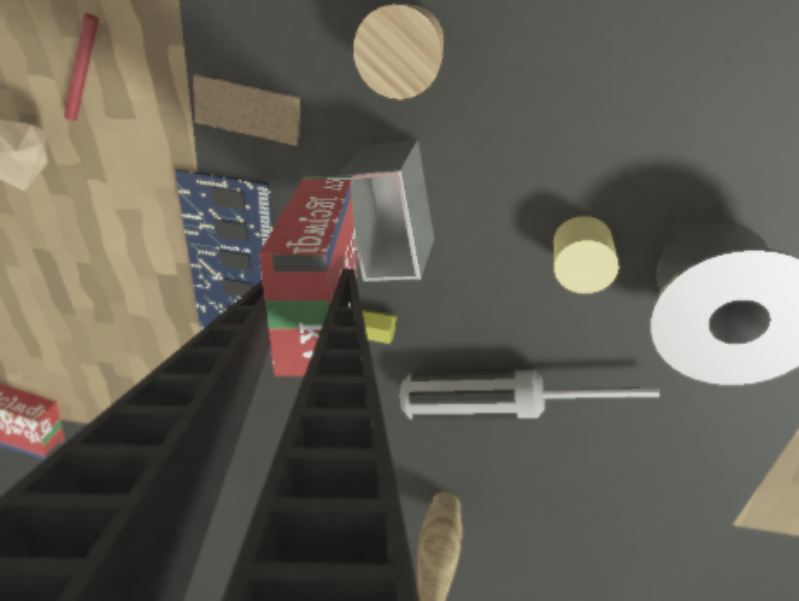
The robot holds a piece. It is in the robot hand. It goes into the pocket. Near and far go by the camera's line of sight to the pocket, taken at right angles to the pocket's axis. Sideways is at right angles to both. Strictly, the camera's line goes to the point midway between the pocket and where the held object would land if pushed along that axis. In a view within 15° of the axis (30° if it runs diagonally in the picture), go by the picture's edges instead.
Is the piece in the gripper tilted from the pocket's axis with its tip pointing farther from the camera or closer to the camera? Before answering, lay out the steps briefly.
If it were straight, the piece would be seen about 33° from end-on
It's seen about 24° from end-on
Its tail end leans 33 - 24 = 9° closer to the camera, so its tip points farther from the camera
Answer: Farther
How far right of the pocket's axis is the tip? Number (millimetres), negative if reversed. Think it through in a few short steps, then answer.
Tip at (331, 226), pocket at (380, 229)
Gap along the axis ≈ 2.8 mm
Pushed straight in, it lands at (334, 222)
Its miss has a component of 43.3 px left
Scale that way ≈ 3.13 px/mm
Offset = 43.3 / 3.13 = 13.8 mm
Answer: -13.8
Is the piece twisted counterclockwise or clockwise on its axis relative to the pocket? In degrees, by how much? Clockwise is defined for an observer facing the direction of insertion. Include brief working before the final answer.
Across its tip, its midline runs from (308, 226) to (354, 226)
Matched to the pocket, that would run from (309, 229) to (354, 222)
So it's rolled about 9° clockwise
Answer: 9 deg clockwise
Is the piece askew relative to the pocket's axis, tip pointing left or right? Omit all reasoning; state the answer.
Left
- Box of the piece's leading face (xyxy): [304, 176, 356, 272]
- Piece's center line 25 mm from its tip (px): (319, 261)
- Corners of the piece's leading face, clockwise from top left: (304, 176), (352, 176), (356, 272), (312, 272)
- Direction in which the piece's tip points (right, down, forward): [0.01, -0.44, 0.90]
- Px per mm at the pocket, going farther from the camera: 2.7
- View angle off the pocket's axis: 31 deg
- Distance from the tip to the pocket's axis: 15.4 mm
